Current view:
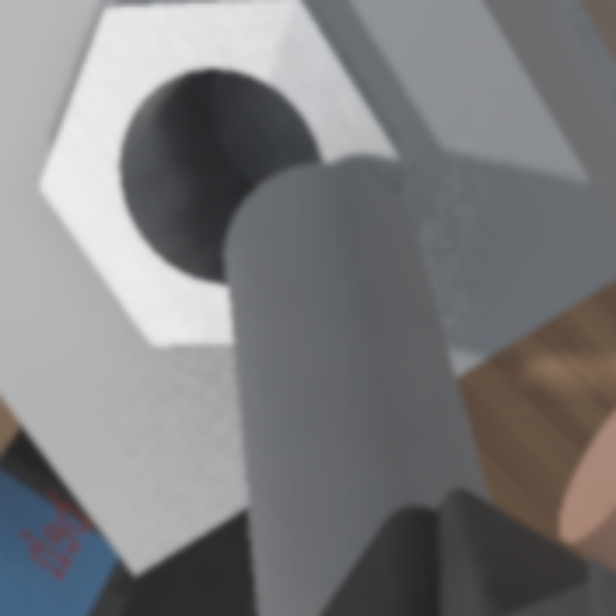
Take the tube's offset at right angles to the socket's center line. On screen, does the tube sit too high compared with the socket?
No

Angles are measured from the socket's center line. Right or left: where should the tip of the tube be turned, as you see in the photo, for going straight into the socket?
right

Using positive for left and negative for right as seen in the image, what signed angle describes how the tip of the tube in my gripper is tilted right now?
15°

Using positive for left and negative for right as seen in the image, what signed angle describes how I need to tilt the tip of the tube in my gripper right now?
-15°

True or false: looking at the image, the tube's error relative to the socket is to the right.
True

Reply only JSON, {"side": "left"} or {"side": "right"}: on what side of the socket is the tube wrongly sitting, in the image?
{"side": "right"}

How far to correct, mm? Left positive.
7 mm

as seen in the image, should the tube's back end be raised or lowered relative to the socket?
it should be raised.

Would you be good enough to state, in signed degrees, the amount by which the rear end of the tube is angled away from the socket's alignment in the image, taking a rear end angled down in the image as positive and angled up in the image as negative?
+11°
